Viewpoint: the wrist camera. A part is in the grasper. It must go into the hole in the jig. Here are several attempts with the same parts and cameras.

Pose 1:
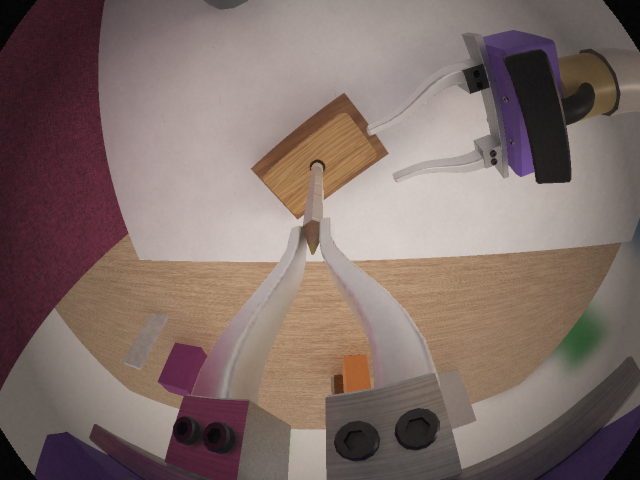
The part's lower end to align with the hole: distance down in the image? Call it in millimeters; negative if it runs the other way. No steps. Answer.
0

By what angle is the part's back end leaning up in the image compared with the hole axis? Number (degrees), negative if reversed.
0
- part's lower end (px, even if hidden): [317, 167]
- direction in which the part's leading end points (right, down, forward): [0.00, -0.50, 0.87]

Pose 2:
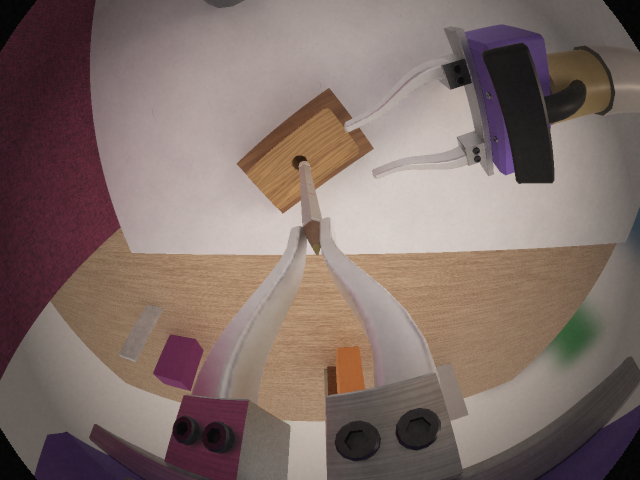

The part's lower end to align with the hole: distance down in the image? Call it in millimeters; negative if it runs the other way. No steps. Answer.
-2

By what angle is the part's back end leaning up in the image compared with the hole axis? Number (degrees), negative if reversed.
1
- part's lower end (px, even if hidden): [304, 166]
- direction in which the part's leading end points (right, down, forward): [-0.09, -0.51, 0.85]

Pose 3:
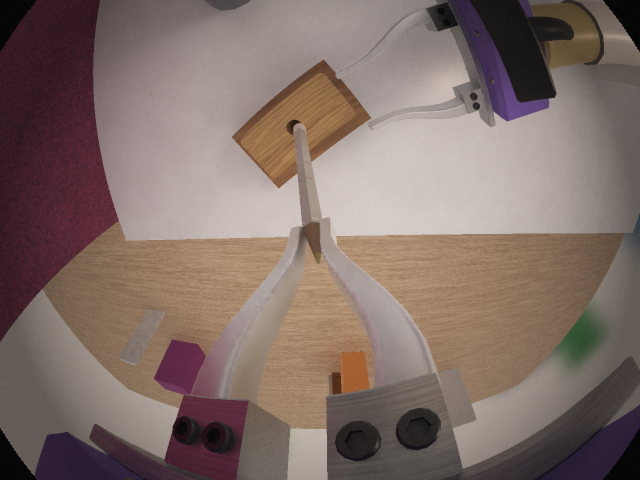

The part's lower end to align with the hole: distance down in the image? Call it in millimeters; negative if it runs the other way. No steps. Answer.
-1

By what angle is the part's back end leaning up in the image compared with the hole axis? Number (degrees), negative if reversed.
-17
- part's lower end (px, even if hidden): [299, 128]
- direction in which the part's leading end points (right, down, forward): [-0.12, -0.73, 0.67]

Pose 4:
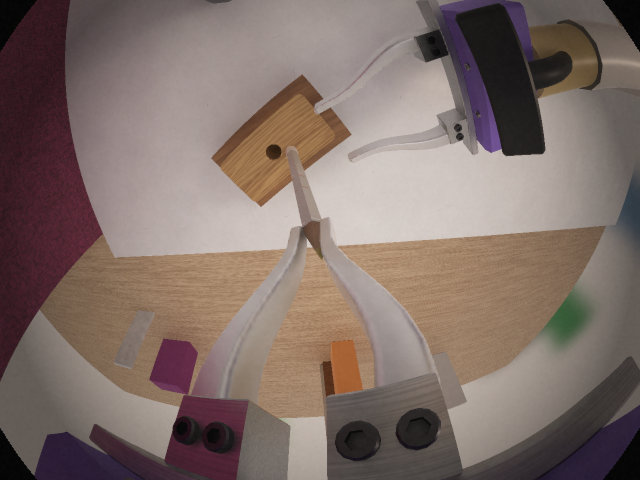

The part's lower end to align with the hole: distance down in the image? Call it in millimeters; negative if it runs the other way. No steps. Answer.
0

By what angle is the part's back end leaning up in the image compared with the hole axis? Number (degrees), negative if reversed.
-5
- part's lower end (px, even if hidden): [291, 151]
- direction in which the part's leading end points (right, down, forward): [-0.19, -0.60, 0.77]
